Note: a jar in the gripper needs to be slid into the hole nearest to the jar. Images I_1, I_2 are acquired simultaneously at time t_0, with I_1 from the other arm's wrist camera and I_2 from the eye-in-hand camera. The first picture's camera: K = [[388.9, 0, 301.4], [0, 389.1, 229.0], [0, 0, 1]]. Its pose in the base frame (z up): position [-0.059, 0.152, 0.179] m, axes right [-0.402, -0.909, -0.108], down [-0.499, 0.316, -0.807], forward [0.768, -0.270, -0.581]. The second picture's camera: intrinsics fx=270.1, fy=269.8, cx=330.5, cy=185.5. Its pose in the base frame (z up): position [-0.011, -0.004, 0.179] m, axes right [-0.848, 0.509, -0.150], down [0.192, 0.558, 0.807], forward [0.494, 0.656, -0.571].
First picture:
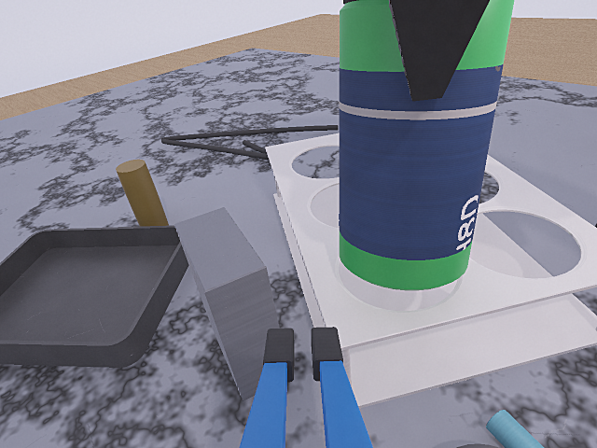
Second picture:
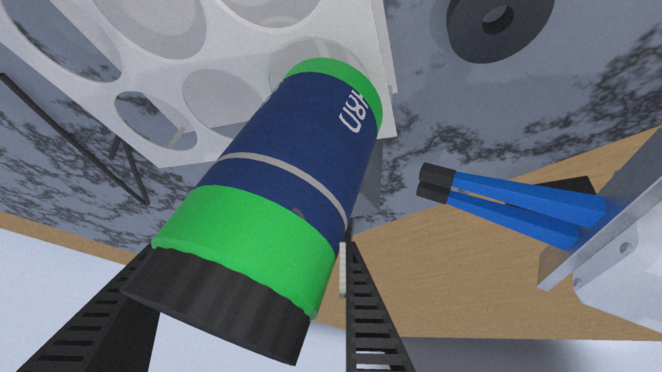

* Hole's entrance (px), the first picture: x=396, y=265
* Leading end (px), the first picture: x=400, y=257
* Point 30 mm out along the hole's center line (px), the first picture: x=398, y=215
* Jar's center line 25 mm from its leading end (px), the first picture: x=405, y=205
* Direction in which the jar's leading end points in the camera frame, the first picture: [0.04, 0.90, 0.44]
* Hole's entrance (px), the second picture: x=317, y=91
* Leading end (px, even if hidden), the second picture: x=331, y=108
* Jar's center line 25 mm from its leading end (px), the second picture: x=315, y=138
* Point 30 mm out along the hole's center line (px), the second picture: x=306, y=127
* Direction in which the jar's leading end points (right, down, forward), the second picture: [0.31, -0.75, 0.59]
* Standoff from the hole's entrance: 14.1 mm
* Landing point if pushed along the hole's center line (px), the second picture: x=335, y=92
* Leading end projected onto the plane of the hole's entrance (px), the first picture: x=399, y=280
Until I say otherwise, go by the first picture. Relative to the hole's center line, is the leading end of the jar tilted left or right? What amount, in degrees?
2° left
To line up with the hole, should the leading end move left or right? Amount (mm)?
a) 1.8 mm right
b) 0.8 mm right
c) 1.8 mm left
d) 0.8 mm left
c
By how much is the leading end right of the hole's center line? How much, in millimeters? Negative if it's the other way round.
+1.8
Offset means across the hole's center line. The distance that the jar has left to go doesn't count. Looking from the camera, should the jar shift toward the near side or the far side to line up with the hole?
Far side
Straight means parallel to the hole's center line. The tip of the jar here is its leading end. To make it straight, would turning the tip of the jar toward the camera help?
No
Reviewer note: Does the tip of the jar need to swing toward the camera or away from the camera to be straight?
The tip needs to swing 10° away from the camera.
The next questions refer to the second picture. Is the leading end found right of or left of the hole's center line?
Right
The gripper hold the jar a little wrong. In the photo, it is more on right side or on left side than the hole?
Right side
